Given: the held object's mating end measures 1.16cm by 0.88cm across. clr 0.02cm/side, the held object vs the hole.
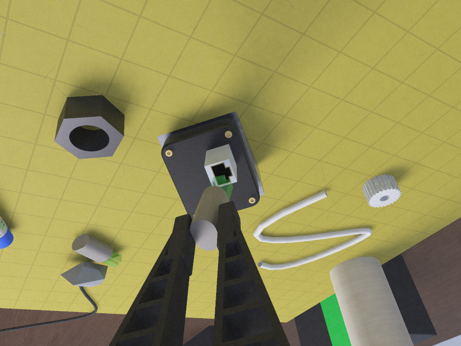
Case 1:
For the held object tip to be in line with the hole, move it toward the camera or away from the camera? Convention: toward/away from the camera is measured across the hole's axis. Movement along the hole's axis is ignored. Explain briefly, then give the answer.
Tip at [222, 184], hole at [220, 174]
Gap along the axis ≈ 5.8 mm
Pushed straight in, it lands at [222, 179]
Its miss has a component of 5.6 px away from the camera
Scale that way ≈ 1.61 px/mm
Offset = 5.6 / 1.61 = 3.5 mm
So: Toward

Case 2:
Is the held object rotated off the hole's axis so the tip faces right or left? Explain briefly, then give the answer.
Tip at [222, 184]
30 mm back along its center line: [211, 217]
If it were straight, that would be at [221, 215]
The difference has a component of 9.8 px left
At about 2.1 px/mm, that's 9.8 / 2.1 = 4.7 mm
Its rear end leans asin(4.7 / 30) = 9° that way, so its tip points right
So: Right

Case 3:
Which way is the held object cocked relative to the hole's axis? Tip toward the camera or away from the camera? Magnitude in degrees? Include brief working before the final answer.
Tip at [222, 184]
30 mm back along its center line: [211, 217]
If it were straight, that would be at [221, 215]
The difference has a component of 3.5 px away from the camera
At about 1.78 px/mm, that's 3.5 / 1.78 = 2.0 mm
Its rear end leans asin(2.0 / 30) = 4° that way, so its tip points toward the camera
So: Toward, 4°

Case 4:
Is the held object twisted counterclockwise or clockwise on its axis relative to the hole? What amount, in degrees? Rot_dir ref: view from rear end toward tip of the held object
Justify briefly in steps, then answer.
Across its tip, its midline runs from [214, 186] to [229, 183]
Matched to the hole, that would run from [214, 186] to [229, 183]
So it's rolled about 0°
So: 0°

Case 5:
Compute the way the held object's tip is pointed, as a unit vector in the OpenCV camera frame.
[0.16, -0.48, 0.86]
